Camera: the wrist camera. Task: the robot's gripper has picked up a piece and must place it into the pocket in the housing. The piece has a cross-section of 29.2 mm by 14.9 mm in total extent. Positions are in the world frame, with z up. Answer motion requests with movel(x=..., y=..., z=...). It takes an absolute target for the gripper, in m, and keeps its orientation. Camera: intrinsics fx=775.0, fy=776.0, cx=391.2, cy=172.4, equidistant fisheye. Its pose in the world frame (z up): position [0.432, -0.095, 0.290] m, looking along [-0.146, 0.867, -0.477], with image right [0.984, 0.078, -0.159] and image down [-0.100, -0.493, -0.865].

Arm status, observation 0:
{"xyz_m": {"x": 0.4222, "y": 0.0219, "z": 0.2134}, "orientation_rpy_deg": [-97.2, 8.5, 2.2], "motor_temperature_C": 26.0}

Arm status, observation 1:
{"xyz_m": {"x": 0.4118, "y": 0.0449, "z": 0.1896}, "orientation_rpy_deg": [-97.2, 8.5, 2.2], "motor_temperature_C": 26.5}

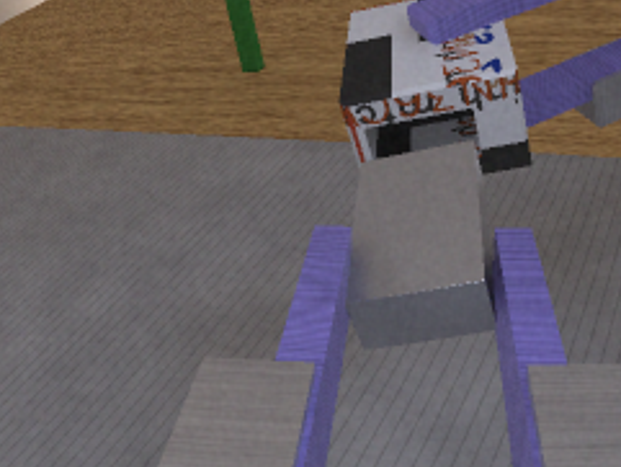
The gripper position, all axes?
{"x": 0.4118, "y": 0.0449, "z": 0.1896}
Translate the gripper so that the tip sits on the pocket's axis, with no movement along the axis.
movel(x=0.4117, y=0.0455, z=0.1837)
